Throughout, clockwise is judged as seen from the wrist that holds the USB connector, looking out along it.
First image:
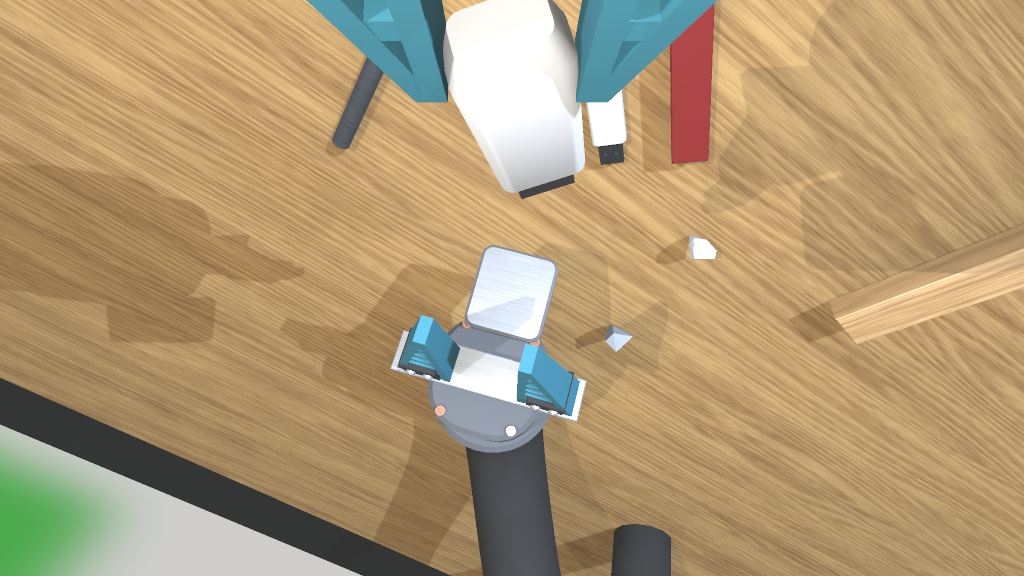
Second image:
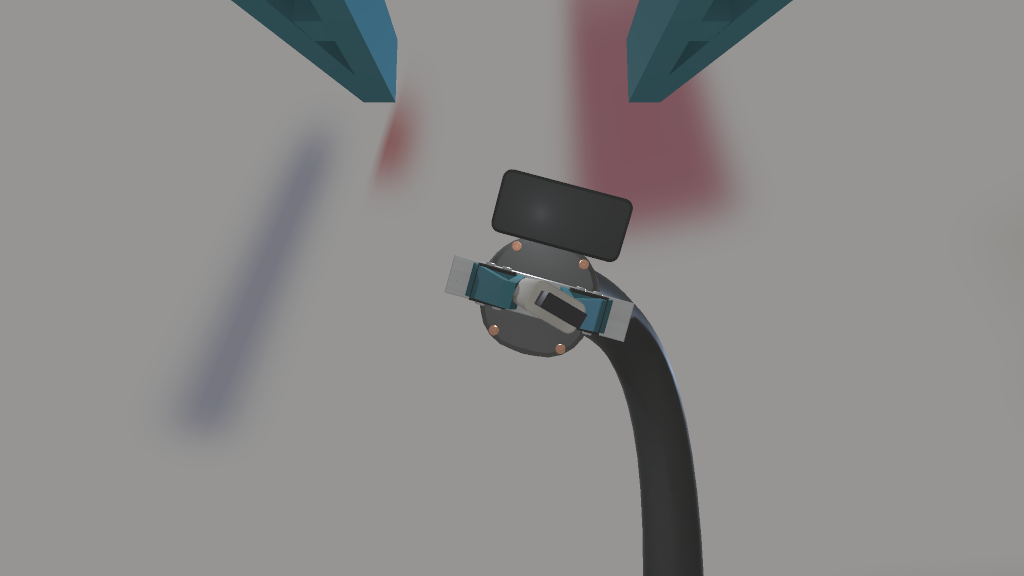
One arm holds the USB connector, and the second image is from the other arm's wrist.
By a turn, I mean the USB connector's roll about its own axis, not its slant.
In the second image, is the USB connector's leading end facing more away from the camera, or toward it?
toward
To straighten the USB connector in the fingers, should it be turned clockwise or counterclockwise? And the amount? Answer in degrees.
15 deg clockwise
